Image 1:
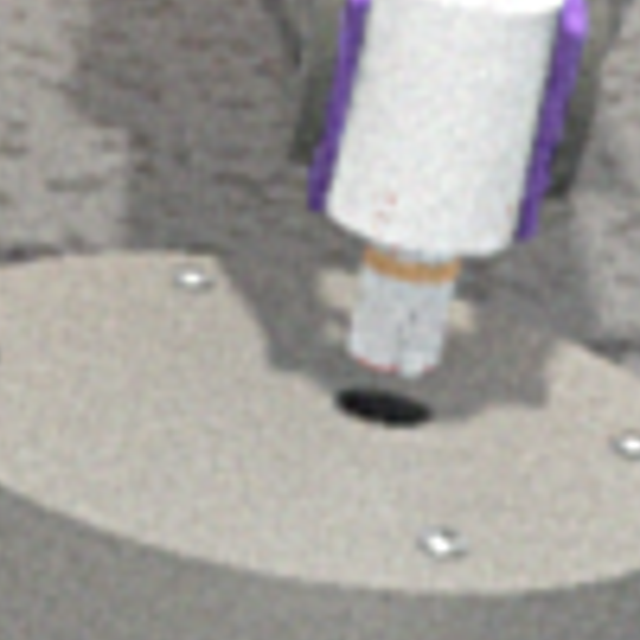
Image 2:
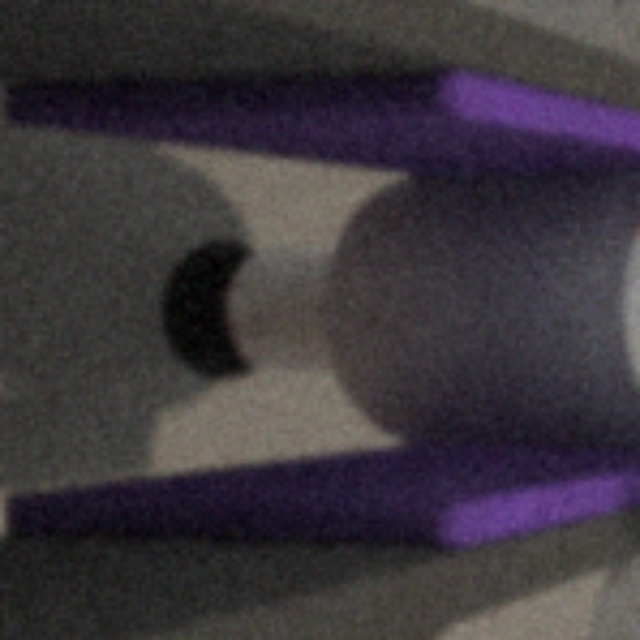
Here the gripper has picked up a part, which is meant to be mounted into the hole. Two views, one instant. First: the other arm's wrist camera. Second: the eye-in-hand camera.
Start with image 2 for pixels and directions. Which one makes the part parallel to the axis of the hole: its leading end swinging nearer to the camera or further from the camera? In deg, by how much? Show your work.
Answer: Leading end at [277, 310]
20 mm back along its center line: [528, 309]
If it were straight, that would be at [521, 309]
The difference has a component of 7.2 px further from the camera
At about 12.8 px/mm, that's 7.2 / 12.8 = 0.6 mm
Its tail end leans asin(0.6 / 20) = 2° that way, so its leading end points nearer to the camera
=> Further, 2°

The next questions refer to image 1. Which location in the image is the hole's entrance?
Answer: [382, 408]

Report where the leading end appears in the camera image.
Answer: [392, 355]

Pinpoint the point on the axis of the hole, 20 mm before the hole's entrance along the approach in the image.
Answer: [424, 188]

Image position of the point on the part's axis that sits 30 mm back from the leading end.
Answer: [459, 18]

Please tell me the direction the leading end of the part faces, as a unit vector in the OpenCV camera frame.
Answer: [-0.14, 0.89, 0.43]

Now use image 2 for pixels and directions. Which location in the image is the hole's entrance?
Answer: [224, 310]

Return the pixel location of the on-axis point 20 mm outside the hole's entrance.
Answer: [459, 310]

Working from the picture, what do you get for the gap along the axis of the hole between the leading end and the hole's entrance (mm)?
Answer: 4.9 mm

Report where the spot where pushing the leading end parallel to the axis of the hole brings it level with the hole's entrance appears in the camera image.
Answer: [223, 310]

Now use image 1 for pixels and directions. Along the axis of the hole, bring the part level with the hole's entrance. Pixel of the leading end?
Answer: [382, 407]
